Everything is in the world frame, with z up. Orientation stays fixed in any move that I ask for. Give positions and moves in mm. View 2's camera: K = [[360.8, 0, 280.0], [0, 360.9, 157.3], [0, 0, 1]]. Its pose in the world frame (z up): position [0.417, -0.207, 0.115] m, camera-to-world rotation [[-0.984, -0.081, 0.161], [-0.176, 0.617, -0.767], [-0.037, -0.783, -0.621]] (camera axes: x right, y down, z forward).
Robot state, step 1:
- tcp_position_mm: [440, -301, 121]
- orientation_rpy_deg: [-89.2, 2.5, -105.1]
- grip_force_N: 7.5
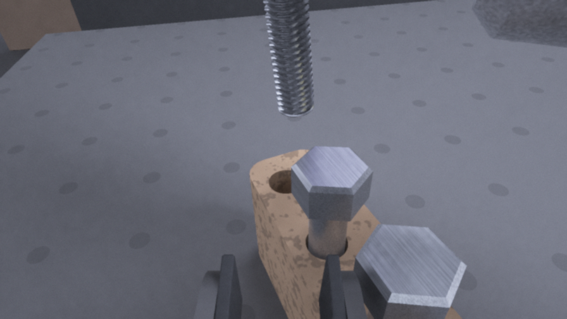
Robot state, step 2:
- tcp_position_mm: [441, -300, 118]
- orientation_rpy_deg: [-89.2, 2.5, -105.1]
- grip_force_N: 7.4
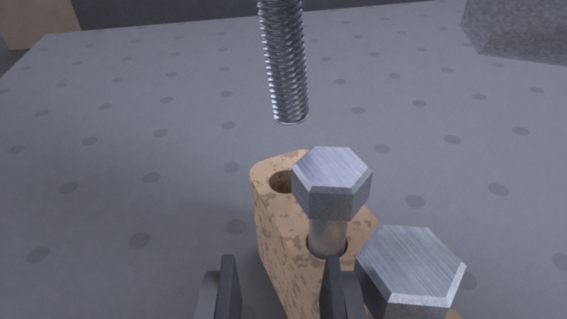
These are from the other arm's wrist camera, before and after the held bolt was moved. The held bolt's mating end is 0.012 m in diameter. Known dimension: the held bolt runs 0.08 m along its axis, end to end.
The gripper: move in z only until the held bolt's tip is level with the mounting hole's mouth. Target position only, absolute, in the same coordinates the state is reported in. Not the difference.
[441, -300, 88]
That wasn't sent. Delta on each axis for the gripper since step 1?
[1, 1, -3]
